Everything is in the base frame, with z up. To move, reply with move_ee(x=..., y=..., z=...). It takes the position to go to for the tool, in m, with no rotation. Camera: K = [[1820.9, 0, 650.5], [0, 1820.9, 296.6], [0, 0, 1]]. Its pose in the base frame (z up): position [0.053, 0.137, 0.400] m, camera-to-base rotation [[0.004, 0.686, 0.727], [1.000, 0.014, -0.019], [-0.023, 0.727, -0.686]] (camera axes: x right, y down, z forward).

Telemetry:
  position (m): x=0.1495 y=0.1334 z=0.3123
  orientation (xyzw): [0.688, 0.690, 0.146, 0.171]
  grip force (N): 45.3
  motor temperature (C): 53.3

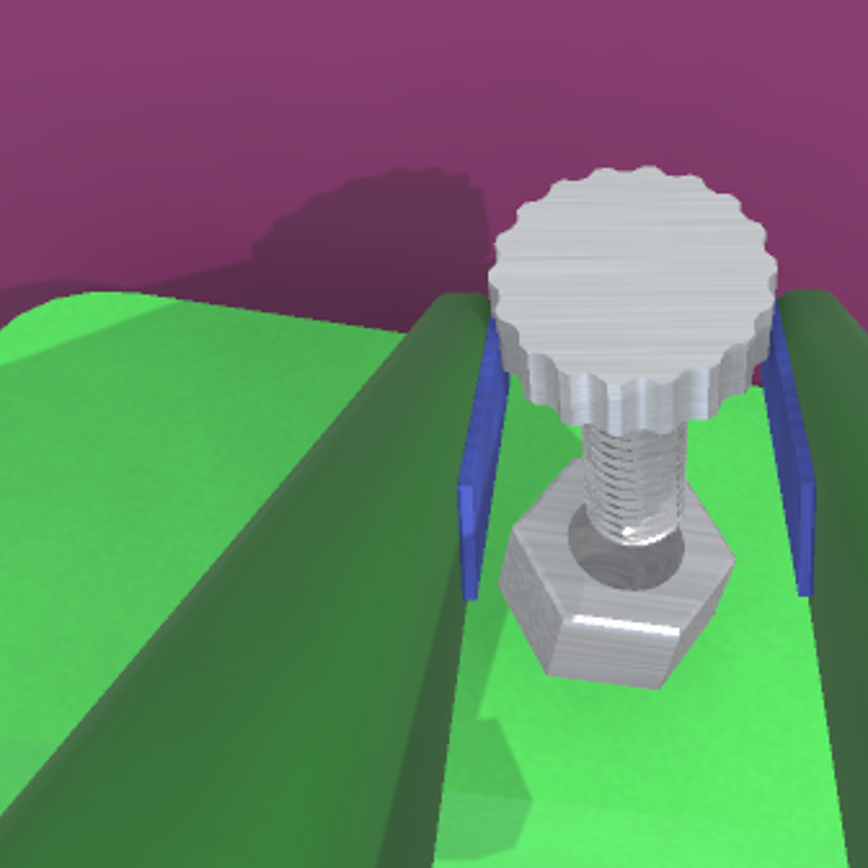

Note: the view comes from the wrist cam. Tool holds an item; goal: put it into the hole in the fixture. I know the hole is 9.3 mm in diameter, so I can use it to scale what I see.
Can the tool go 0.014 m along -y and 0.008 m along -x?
move_ee(x=0.1415, y=0.1194, z=0.3123)
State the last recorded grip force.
45.3 N
